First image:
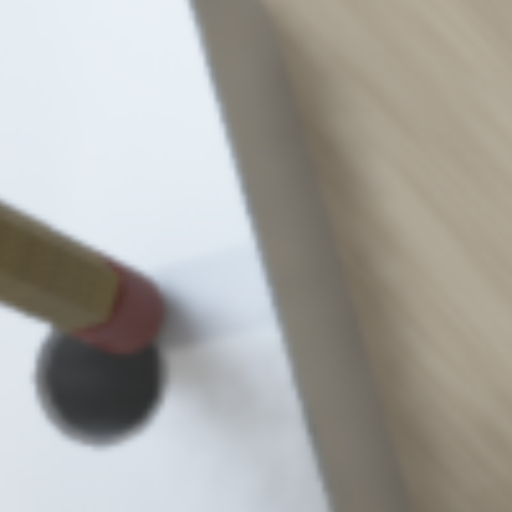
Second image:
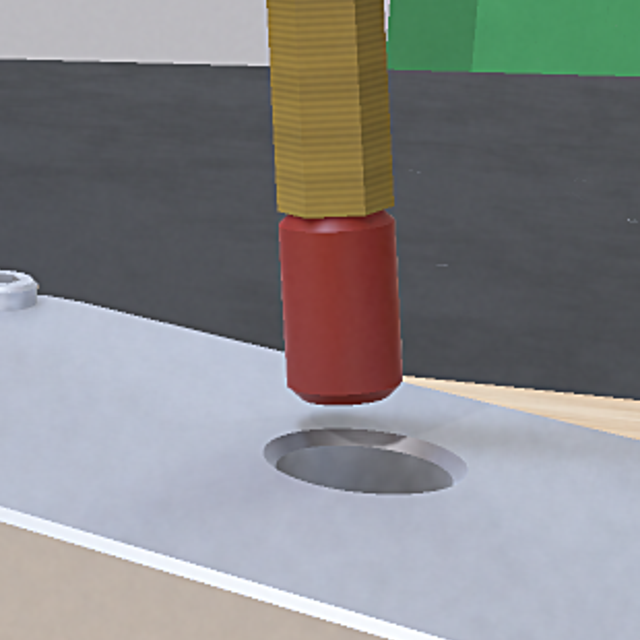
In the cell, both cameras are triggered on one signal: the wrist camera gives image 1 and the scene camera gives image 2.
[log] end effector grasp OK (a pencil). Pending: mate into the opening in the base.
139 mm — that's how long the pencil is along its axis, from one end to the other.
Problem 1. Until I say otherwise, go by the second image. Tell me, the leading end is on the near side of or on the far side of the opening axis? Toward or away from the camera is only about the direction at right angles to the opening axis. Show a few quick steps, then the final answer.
The second image: leading end at (345, 395), opening at (365, 460)
The first image: leading end at (129, 313), opening at (101, 375)
Let g be the gap along the axis, d the offset away from the second image's camera, and s the offset to the right in the second image
s ≈ -1.8 mm
In the second image it looks 4.5 mm out along the axis: 0.95 g + 0.3 d = 4.5
In the first image it looks -2.8 mm out along the axis: 0.32 g - 0.68 d - 0.66 s = -2.8
Solving: g = 2.5 mm, d = 7.0 mm
Answer: Far side
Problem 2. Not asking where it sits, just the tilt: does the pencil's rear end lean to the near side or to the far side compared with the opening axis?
Far side
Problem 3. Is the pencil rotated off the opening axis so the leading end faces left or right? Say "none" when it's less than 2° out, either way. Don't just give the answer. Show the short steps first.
Leading end at (345, 395)
20 mm back along its center line: (331, 125)
If it were straight, that would be at (367, 129)
The difference has a component of 36.4 px left
At about 13.75 px/mm, that's 36.4 / 13.75 = 2.6 mm
Its rear end leans asin(2.6 / 20) = 7° that way, so its leading end points right
Answer: Right
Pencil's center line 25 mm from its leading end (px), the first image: (35, 269)
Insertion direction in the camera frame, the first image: [0.21, 0.18, 0.96]
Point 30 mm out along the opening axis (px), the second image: (400, 46)
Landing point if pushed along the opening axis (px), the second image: (342, 428)
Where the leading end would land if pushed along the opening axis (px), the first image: (136, 313)
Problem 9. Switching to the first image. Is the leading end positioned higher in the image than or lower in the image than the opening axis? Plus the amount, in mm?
Higher, 6.4 mm
